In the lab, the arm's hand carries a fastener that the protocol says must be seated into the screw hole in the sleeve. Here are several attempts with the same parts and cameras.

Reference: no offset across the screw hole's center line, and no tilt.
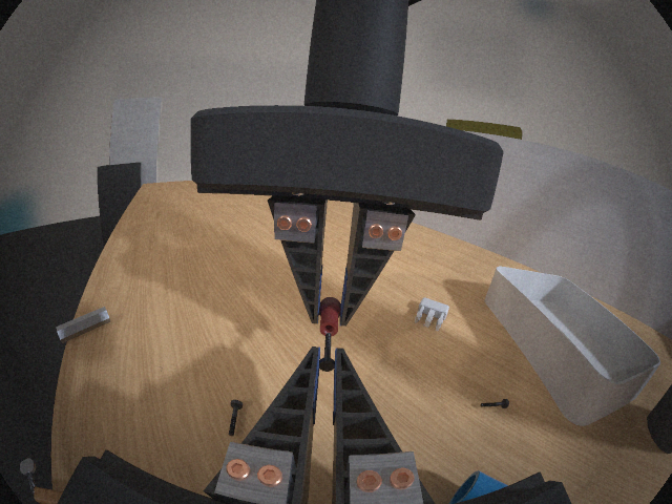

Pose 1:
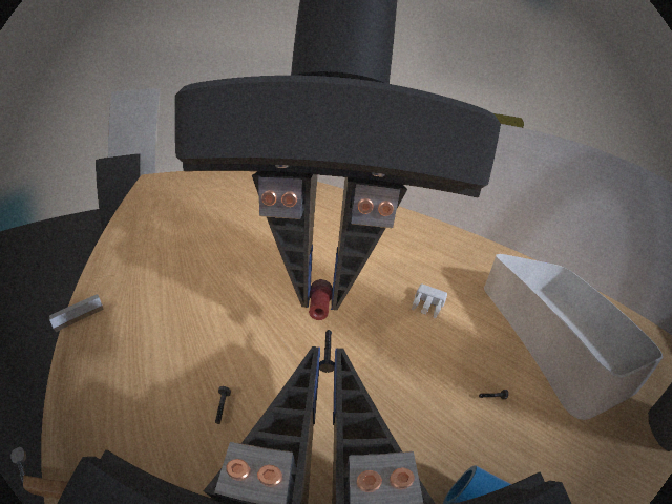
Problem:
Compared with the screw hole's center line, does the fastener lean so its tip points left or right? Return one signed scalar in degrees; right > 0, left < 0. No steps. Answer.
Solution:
-0.4
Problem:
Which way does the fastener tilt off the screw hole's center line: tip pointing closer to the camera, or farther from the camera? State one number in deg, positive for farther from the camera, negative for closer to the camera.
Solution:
-7.0
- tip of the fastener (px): [328, 331]
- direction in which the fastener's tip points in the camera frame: [0.02, -0.50, 0.87]

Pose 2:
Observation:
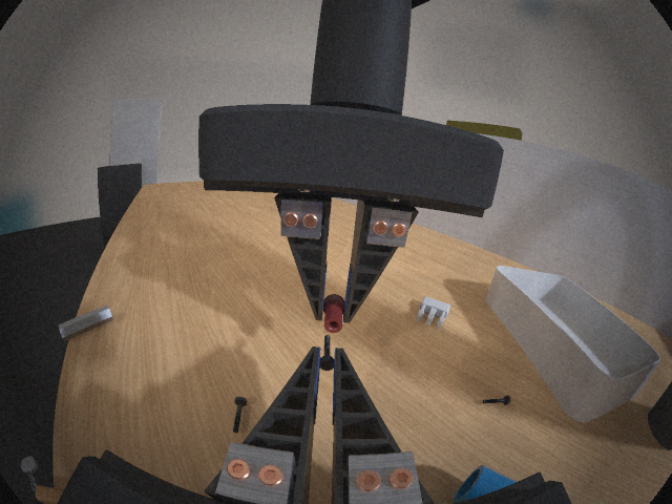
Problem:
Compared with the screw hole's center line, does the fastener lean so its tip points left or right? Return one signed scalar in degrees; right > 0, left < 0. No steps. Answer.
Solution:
-1.6
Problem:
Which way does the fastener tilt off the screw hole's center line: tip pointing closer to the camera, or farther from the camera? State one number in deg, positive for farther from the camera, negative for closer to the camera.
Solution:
6.0
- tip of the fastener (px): [327, 337]
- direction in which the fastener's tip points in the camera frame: [-0.02, -0.25, 0.97]

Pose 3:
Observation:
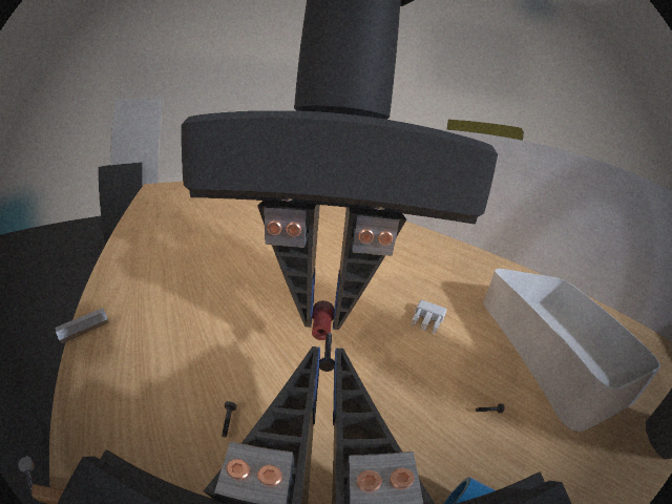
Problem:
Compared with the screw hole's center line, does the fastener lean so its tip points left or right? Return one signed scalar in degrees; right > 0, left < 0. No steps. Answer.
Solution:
0.4
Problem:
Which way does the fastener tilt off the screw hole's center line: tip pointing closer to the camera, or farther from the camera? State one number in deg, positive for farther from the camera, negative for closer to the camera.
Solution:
0.0
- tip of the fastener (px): [329, 334]
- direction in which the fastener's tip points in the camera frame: [0.02, -0.35, 0.94]

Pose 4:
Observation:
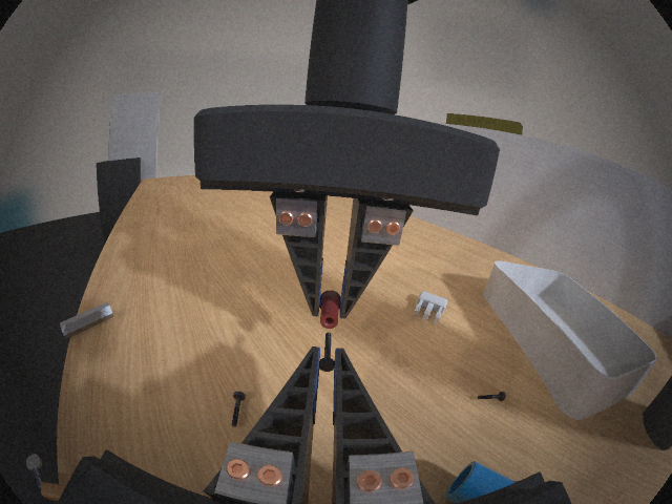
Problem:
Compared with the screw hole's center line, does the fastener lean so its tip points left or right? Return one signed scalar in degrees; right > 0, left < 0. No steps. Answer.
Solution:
0.0
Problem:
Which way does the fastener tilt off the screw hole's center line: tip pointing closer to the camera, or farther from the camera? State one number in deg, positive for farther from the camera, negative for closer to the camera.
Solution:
0.0
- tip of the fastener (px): [328, 334]
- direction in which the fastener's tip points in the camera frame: [0.01, -0.38, 0.93]

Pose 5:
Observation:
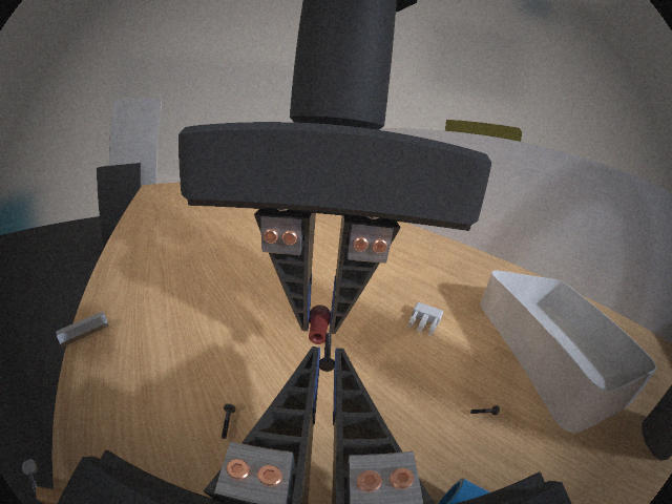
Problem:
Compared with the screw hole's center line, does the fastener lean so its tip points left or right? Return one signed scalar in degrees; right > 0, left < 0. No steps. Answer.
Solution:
0.0
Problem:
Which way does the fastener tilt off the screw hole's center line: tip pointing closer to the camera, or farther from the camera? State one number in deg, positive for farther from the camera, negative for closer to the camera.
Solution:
0.0
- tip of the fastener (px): [328, 334]
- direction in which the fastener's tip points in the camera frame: [0.01, -0.35, 0.94]

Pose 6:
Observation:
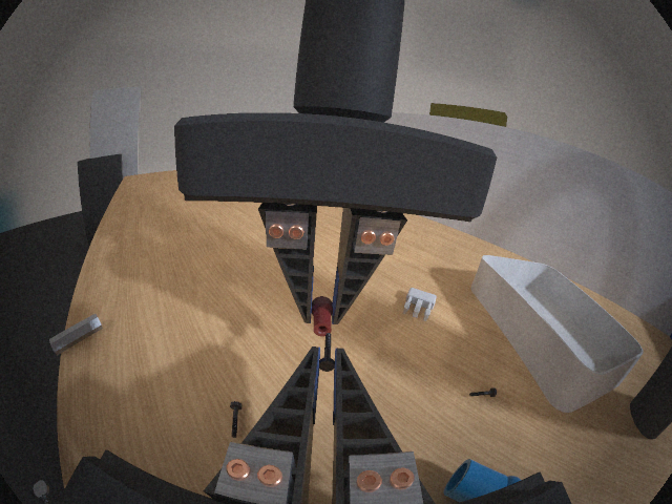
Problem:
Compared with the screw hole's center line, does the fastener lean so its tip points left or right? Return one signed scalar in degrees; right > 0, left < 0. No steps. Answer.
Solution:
4.0
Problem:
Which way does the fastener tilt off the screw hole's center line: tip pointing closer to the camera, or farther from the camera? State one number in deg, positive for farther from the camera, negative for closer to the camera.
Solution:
3.8
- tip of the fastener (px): [328, 334]
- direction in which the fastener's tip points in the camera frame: [0.01, -0.35, 0.94]

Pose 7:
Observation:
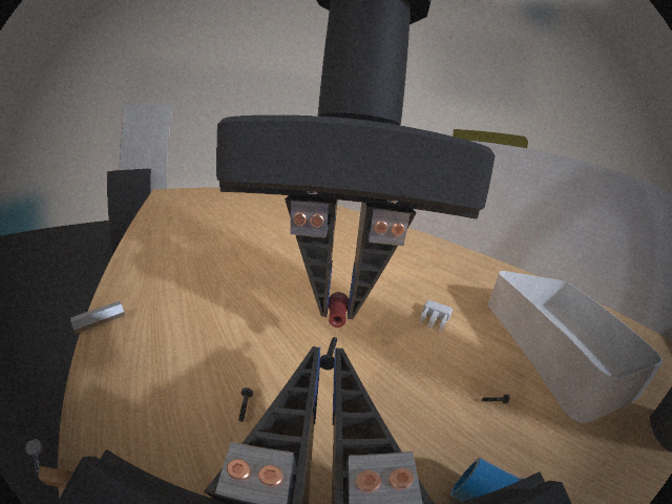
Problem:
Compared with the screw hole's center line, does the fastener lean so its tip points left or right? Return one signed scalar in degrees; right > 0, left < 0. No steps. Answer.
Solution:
6.9
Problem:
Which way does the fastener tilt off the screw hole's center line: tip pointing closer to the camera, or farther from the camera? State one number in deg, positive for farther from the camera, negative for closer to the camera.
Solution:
8.2
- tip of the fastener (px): [334, 339]
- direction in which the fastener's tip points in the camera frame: [0.15, -0.17, 0.97]
